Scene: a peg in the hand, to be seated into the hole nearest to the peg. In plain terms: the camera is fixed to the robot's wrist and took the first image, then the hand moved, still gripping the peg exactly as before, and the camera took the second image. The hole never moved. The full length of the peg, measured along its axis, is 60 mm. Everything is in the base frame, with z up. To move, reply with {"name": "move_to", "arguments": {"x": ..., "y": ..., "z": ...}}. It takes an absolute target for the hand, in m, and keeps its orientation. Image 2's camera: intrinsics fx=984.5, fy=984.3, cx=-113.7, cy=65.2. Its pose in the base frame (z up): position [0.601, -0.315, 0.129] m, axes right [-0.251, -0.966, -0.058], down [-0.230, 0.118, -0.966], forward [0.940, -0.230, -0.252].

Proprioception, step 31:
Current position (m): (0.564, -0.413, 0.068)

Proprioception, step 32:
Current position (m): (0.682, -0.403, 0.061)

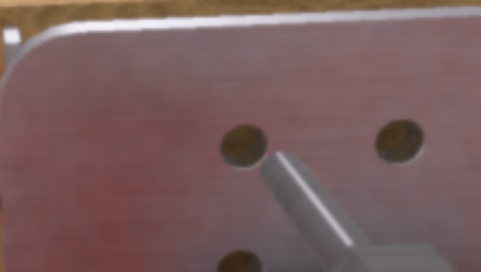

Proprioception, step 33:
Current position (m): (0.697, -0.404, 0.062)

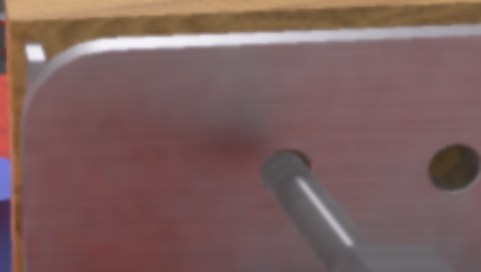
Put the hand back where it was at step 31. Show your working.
Now at (0.697, -0.404, 0.062)
Move by (-0.133, -0.009, 0.006)
x: 0.697 - 0.133 = 0.564
y: -0.404 - 0.009 = -0.413
z: 0.062 + 0.006 = 0.068
Answer: {"name": "move_to", "arguments": {"x": 0.564, "y": -0.413, "z": 0.068}}
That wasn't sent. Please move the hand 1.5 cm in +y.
{"name": "move_to", "arguments": {"x": 0.697, "y": -0.389, "z": 0.062}}
